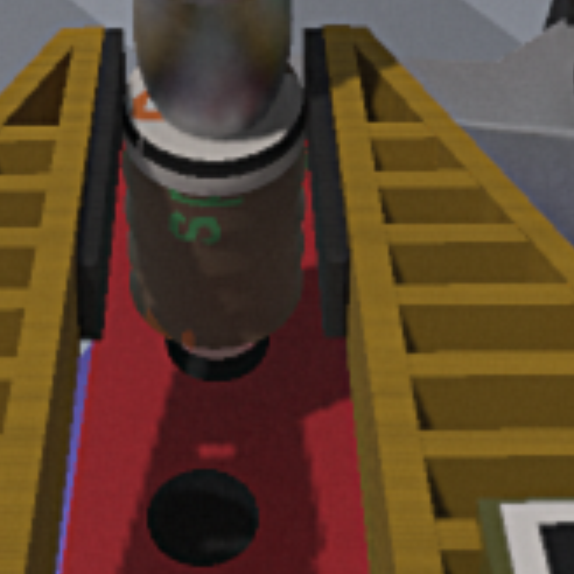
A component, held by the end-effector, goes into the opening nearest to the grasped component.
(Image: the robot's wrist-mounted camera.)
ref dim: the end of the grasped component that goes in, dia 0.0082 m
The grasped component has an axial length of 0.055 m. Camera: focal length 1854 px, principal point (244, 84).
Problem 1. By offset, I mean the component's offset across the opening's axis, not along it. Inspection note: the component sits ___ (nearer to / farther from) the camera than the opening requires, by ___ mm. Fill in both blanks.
Nearer to, 4.2 mm
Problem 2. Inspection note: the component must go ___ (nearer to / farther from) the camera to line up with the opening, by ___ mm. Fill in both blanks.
Farther from, 4.2 mm
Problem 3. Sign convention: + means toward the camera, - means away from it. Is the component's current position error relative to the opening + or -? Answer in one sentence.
The error is +.
